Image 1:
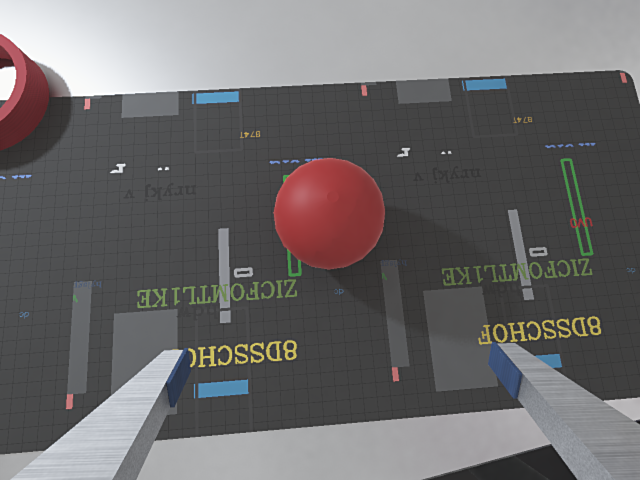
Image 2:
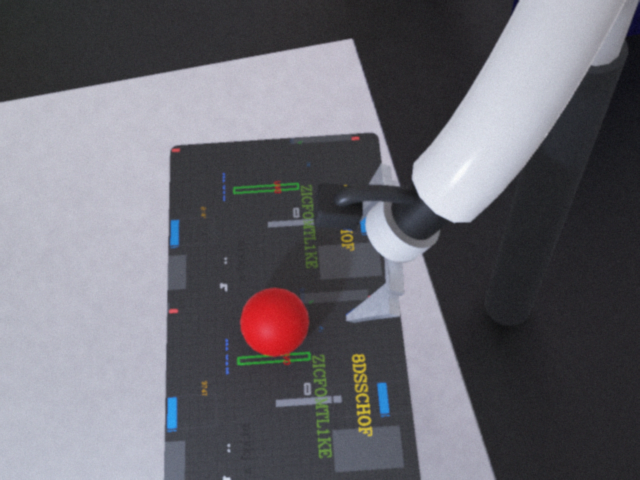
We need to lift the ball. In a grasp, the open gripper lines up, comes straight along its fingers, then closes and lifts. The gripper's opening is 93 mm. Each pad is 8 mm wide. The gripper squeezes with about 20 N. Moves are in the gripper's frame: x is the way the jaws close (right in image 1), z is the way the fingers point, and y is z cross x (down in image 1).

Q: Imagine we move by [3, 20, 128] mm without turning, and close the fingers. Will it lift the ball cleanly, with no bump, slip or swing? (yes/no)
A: no

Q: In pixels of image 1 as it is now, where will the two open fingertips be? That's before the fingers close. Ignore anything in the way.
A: [257, 262] and [397, 261]

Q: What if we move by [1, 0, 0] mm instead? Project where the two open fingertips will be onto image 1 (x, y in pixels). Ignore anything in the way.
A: [191, 359] and [491, 352]

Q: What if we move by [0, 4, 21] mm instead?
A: [209, 331] and [460, 326]
